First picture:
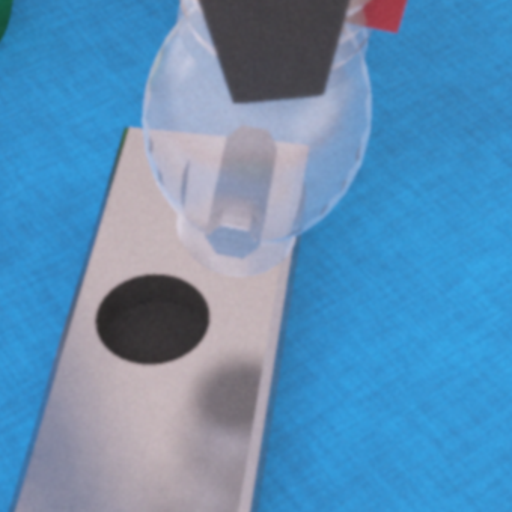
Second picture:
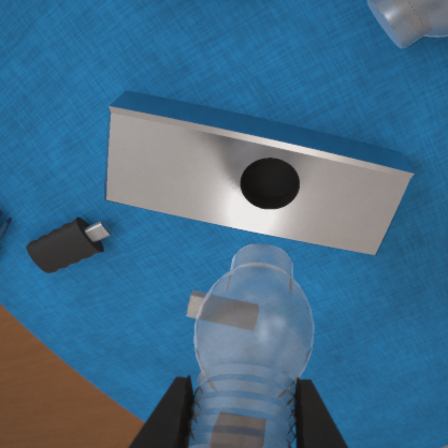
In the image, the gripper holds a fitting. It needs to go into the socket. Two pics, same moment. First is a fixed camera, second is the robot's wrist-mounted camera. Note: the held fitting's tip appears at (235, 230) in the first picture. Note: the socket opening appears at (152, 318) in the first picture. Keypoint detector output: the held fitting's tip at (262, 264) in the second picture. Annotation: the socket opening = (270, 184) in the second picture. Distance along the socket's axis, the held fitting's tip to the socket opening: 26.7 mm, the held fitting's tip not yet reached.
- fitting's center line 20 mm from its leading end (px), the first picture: (249, 155)
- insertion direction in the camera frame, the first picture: [0.00, 0.60, 0.80]
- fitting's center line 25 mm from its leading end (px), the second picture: (255, 322)
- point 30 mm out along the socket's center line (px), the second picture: (269, 230)
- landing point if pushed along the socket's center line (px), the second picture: (264, 220)
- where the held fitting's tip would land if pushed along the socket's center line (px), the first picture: (237, 320)
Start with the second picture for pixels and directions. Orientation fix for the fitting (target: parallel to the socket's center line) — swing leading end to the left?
yes
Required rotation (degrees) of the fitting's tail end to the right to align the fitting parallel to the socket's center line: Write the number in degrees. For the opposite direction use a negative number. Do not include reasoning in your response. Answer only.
3
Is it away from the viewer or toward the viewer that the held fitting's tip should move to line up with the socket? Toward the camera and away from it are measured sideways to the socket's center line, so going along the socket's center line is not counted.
toward
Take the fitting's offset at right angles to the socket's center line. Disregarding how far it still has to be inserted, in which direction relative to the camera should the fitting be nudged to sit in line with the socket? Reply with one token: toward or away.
toward
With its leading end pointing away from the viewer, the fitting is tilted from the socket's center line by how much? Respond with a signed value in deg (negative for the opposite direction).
-7
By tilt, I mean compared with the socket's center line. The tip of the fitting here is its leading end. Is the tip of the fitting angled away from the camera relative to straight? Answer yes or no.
no
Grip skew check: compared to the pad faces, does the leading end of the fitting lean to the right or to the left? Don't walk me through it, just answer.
right
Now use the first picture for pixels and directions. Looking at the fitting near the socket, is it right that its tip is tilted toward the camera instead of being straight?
No
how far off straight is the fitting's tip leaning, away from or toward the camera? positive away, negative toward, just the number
+4°
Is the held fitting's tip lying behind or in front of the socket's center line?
in front
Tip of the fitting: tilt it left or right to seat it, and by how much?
Right by 7°
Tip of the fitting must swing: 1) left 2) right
2
